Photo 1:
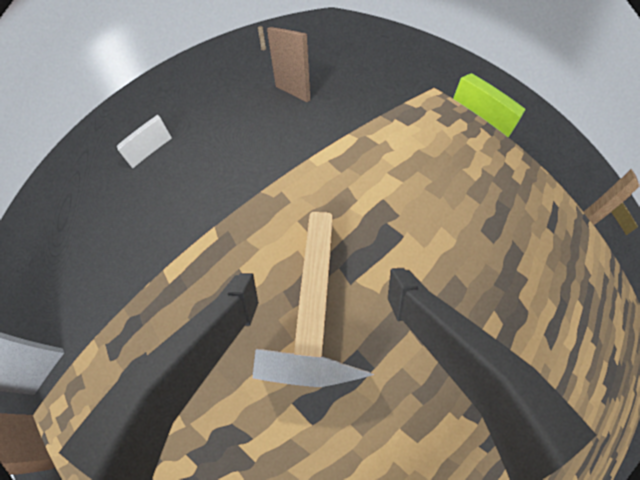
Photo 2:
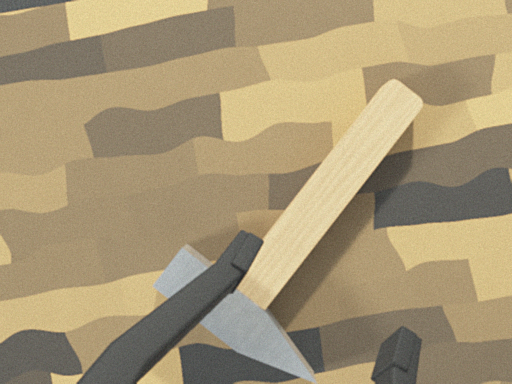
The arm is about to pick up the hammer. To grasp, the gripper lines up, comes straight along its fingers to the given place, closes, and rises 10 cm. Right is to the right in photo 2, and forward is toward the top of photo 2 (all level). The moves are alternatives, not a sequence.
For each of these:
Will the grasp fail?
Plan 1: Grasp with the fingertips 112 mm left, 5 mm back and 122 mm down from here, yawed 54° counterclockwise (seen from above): Yes
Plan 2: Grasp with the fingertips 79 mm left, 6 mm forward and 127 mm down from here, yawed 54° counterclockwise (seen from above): Yes
